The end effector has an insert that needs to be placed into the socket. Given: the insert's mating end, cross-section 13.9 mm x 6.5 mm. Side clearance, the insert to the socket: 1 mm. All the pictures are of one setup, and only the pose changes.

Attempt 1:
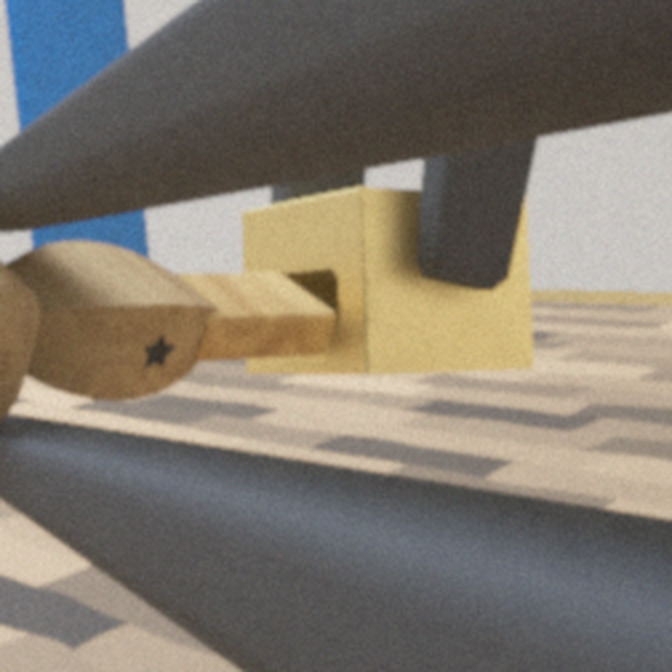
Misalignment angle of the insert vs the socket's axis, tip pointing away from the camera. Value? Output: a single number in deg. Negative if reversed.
4

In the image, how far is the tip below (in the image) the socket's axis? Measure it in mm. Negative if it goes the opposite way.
1.5

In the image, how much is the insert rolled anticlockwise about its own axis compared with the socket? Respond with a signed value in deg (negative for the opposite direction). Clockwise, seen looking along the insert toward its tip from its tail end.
-30

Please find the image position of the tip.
(300,312)

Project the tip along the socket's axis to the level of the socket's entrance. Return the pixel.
(303,312)

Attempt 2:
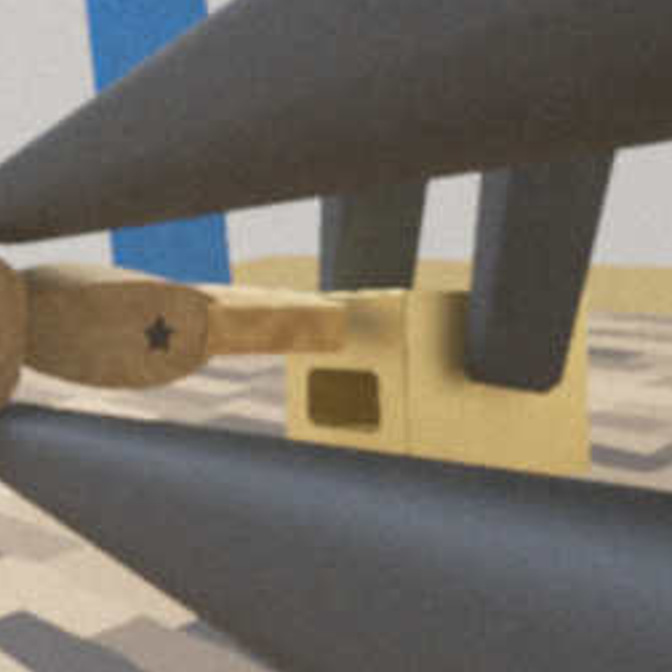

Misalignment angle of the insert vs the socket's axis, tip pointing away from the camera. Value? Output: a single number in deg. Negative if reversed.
3

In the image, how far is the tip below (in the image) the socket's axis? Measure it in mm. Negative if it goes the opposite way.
-10.7

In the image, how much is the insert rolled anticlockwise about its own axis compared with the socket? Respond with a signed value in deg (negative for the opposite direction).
-10

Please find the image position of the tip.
(314,320)

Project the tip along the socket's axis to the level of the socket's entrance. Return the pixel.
(332,320)

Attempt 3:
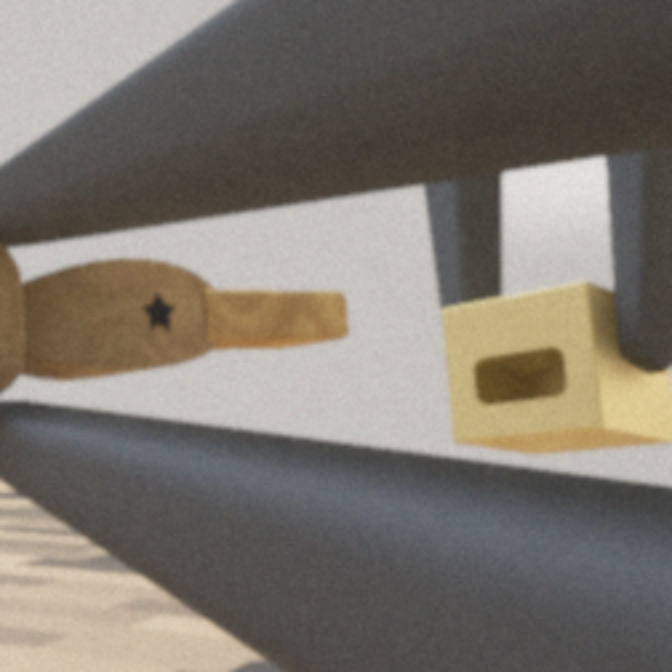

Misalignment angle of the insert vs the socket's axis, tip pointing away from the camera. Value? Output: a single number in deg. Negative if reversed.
-13

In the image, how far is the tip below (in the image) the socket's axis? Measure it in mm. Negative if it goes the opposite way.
-1.1

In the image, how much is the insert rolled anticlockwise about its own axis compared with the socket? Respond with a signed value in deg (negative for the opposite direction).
-4

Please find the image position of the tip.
(314,320)

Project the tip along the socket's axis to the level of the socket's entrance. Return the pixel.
(534,373)

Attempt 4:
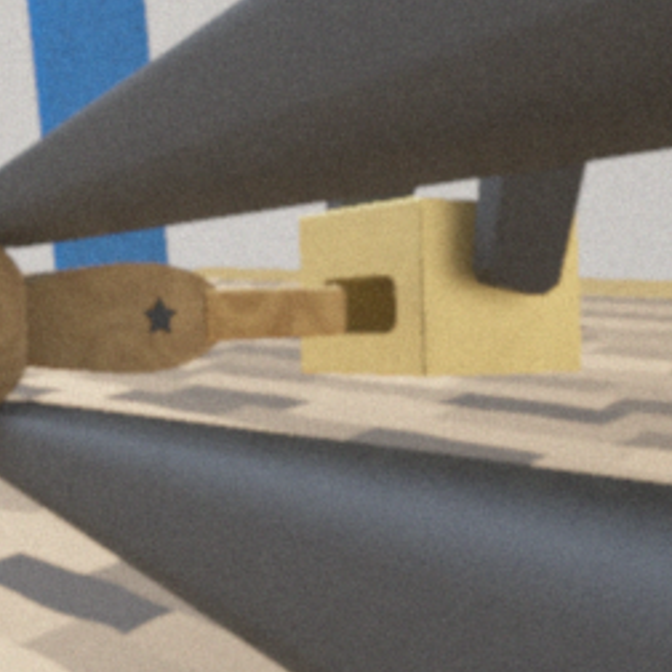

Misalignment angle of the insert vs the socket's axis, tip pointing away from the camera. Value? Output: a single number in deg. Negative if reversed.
1

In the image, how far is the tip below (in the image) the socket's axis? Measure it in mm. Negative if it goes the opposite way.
0.8

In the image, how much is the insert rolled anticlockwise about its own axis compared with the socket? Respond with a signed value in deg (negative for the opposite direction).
-1

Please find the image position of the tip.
(311,311)

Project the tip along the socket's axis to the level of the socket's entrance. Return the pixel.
(384,310)
